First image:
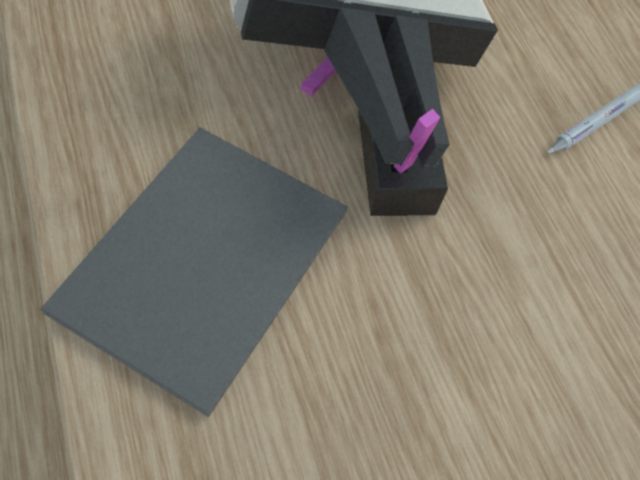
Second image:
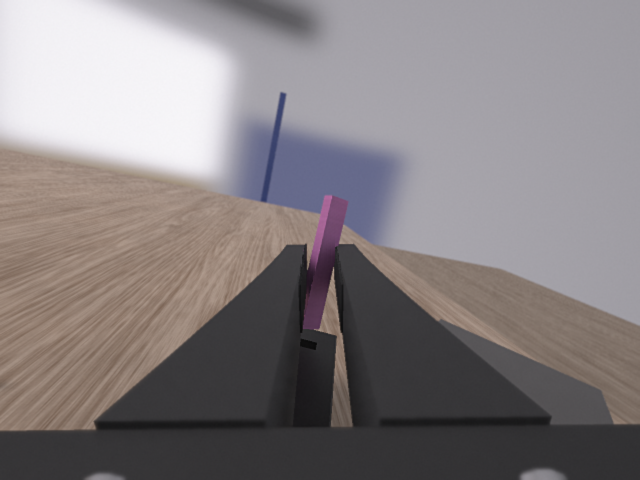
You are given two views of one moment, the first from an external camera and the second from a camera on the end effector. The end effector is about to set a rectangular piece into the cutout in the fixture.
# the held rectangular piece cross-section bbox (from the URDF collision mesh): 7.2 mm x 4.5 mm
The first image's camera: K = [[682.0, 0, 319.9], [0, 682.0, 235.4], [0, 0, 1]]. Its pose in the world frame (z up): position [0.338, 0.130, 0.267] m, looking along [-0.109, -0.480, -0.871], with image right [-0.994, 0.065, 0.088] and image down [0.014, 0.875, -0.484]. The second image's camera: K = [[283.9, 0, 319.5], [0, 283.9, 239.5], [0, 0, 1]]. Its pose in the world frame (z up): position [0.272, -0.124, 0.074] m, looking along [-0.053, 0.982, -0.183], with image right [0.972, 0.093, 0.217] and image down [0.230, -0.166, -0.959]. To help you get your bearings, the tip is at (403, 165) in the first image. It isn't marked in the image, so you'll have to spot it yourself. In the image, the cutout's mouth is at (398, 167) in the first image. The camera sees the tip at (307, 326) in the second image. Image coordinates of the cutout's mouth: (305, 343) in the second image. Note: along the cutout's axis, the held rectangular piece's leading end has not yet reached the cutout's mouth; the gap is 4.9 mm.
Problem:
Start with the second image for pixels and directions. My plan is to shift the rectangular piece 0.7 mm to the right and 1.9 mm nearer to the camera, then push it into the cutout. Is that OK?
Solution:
Not yet. Swing the rectangular piece's top 12 degrees nearer to the camera, pivoting on its tip. Roll it 37 degrees clockwise, as seen from its top. Then make that move, and guide it straight in.

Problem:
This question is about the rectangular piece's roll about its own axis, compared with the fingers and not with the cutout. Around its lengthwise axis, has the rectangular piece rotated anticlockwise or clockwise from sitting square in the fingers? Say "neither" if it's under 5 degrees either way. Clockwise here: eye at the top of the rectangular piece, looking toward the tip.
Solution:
anticlockwise

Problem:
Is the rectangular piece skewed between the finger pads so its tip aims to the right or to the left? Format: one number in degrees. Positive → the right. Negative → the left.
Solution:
-14

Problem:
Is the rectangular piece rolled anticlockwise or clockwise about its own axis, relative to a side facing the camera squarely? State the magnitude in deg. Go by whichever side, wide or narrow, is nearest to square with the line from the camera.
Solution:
anticlockwise, 35 degrees
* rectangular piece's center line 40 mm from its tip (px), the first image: (426, 123)
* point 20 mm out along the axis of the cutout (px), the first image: (407, 140)
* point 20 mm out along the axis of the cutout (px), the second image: (318, 287)
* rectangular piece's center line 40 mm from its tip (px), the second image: (334, 209)
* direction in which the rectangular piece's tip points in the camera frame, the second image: [-0.22, 0.97, -0.02]
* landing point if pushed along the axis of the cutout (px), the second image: (304, 340)
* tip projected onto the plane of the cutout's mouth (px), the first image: (401, 171)

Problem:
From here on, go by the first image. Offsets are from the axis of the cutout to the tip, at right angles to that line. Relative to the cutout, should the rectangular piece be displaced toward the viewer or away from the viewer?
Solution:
Away from the viewer
